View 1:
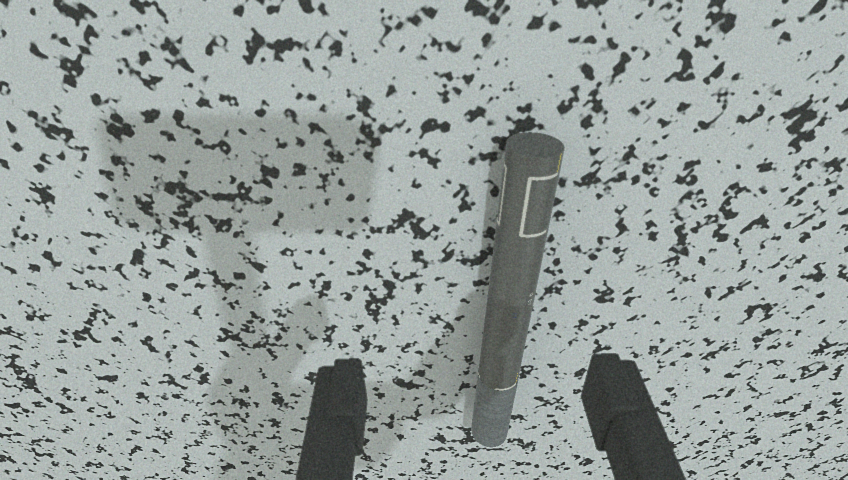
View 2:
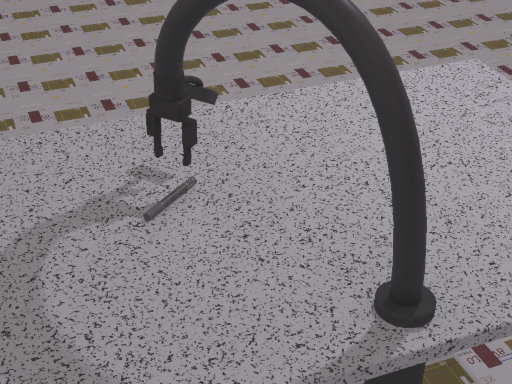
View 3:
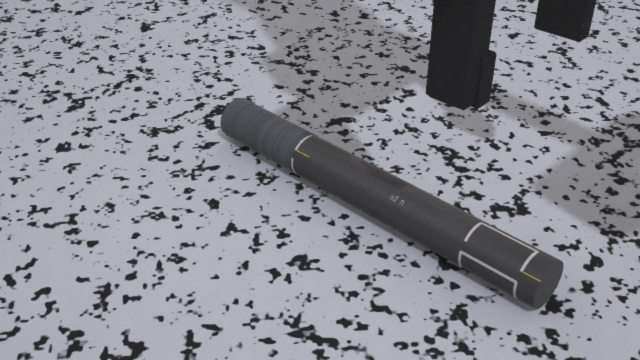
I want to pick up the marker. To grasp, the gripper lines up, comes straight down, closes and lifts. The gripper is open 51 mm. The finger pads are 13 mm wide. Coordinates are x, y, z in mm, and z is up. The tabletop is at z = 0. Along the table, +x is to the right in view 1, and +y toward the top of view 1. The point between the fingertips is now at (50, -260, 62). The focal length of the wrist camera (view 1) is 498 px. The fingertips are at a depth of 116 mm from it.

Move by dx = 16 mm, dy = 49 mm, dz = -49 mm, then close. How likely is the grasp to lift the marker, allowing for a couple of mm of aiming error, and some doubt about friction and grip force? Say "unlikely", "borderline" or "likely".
unlikely
